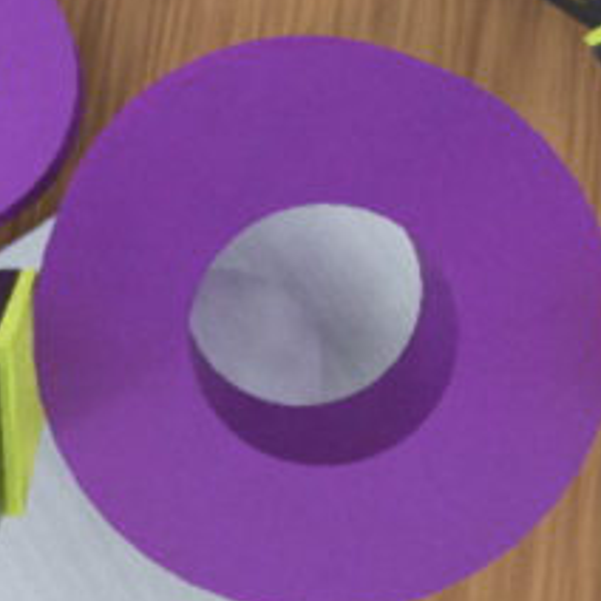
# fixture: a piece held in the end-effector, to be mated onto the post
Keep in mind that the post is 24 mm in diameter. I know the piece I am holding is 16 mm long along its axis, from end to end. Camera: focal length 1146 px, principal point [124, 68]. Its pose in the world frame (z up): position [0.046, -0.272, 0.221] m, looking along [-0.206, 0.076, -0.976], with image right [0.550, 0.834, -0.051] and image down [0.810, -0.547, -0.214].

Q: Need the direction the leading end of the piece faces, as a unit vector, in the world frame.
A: [-0.27, 0.14, -0.95]
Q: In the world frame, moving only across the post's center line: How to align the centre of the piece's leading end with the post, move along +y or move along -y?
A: -y
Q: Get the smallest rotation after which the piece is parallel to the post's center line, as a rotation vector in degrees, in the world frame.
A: [-8, -16, 0]
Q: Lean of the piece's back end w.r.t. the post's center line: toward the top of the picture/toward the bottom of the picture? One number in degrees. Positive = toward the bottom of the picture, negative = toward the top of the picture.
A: 18
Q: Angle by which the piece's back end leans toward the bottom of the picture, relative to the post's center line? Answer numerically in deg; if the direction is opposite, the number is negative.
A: 18
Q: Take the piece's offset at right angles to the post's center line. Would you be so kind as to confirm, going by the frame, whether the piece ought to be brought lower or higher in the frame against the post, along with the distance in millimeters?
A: Lower, 8.9 mm
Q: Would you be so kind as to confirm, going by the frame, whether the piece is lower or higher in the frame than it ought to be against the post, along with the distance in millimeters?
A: Higher, 8.9 mm
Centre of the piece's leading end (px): [302, 290]
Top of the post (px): [223, 368]
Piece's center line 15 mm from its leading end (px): [322, 334]
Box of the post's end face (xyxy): [125, 268, 322, 471]
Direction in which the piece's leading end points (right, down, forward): [0.02, -0.09, 1.00]
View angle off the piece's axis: 18°
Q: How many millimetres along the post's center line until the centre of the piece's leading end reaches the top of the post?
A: Can't tell exactly when looking along the axis: probably 2 to 18 mm. A side view would help.
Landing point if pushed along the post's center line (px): [291, 293]
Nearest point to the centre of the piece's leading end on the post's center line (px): [226, 373]
